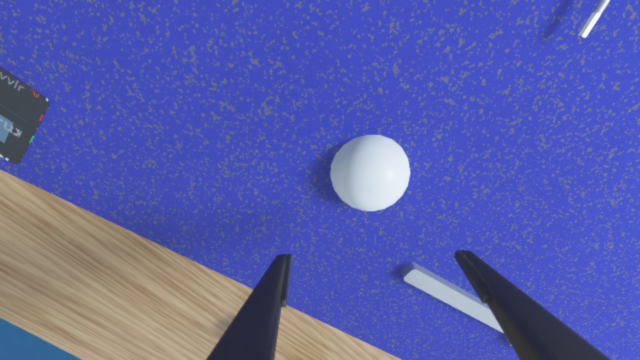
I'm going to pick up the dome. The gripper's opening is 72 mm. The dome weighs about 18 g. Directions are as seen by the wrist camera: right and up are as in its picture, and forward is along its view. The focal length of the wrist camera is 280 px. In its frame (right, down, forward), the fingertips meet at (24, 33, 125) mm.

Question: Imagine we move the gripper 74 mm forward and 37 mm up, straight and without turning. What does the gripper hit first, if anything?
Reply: The table

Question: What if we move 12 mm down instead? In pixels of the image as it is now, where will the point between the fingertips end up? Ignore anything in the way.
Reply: (372, 282)

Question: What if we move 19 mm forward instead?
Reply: (366, 245)

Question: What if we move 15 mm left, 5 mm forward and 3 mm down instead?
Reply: (338, 259)

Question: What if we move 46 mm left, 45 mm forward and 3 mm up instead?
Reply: (282, 229)

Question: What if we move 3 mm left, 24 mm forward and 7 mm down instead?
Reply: (359, 255)

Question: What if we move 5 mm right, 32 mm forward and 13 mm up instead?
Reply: (371, 215)

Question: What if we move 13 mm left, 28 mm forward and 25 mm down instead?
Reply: (339, 286)

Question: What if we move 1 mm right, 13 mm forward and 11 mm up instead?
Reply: (369, 225)
